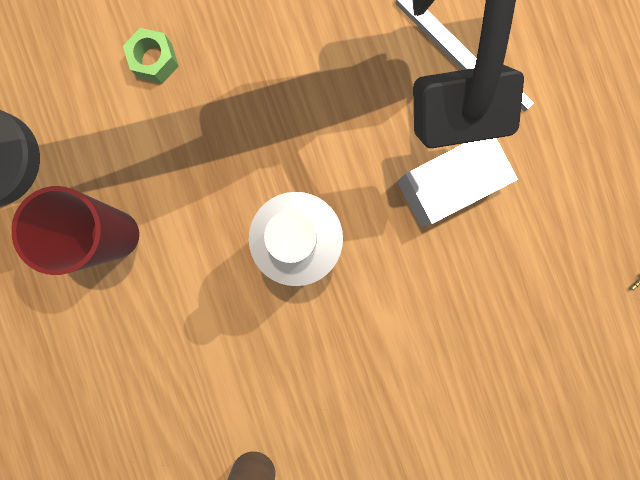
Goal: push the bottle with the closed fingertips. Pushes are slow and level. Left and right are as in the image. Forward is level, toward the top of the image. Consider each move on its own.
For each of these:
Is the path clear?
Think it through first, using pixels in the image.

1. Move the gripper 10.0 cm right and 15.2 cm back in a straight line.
Path of the gripper's tip: (417, 12) to (542, 198)
Height above the table: 5.2 cm to 5.2 cm
Nothing is in the way.
Answer: Yes.

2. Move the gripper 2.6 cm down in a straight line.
Path of the gripper's tip: (417, 12) to (411, 28)
Height above the table: 5.2 cm to 2.5 cm
Nothing is in the way.
Answer: Yes.
